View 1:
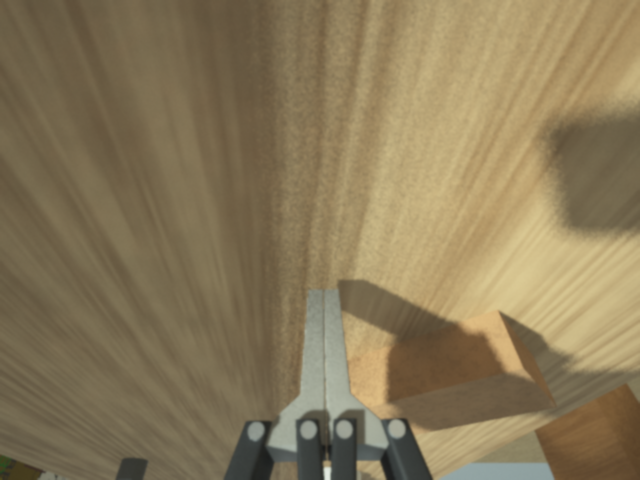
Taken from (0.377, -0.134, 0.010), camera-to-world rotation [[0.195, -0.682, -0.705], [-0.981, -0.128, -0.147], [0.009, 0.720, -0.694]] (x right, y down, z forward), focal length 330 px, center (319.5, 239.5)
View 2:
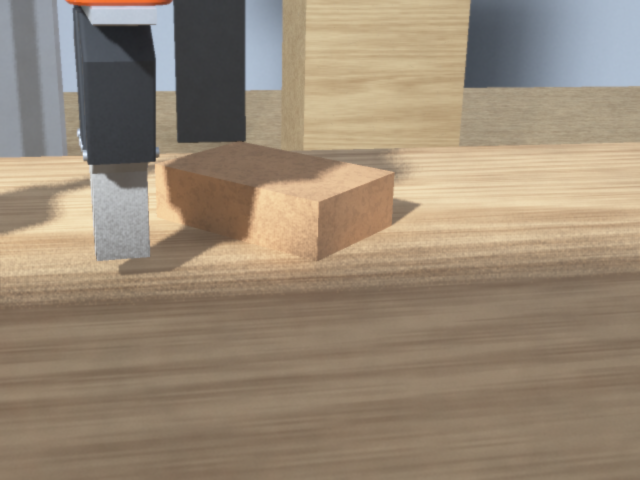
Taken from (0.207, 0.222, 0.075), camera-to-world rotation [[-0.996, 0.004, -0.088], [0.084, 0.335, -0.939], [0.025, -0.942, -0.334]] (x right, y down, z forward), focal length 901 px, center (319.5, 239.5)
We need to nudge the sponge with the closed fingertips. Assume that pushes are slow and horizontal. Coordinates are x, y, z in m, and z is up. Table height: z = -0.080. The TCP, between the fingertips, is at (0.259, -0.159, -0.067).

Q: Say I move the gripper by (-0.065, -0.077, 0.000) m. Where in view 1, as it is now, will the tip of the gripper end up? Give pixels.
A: (428, 377)

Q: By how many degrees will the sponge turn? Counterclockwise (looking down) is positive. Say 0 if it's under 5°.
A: 0

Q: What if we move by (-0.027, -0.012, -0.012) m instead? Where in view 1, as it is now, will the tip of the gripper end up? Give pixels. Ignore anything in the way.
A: (335, 315)

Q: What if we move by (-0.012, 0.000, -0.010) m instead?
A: (318, 301)

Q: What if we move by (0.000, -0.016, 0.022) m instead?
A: (364, 359)

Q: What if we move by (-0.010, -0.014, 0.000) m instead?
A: (349, 320)
